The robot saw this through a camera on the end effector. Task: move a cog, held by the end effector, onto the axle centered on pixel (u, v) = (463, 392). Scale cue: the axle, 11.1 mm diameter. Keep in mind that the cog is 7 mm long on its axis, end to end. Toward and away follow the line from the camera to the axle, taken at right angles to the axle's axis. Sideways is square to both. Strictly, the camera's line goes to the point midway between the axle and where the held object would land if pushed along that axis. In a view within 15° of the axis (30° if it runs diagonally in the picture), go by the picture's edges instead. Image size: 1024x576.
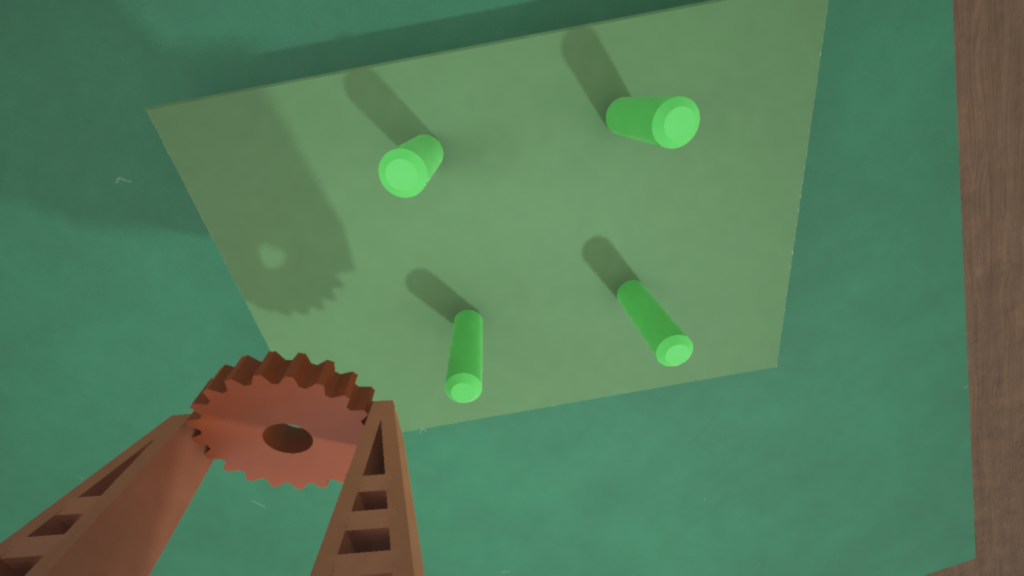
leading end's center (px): (299, 413)
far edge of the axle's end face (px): (459, 401)
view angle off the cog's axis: 54°
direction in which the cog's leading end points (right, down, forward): [-0.07, -0.54, 0.84]
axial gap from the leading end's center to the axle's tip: 11.7 mm
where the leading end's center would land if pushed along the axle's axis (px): (317, 384)
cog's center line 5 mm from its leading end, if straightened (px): (291, 428)
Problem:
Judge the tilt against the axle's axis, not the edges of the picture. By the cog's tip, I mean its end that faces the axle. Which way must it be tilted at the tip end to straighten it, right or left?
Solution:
right
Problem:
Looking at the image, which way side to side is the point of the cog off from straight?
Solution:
Left
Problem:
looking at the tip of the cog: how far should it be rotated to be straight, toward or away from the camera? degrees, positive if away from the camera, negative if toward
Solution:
+7°
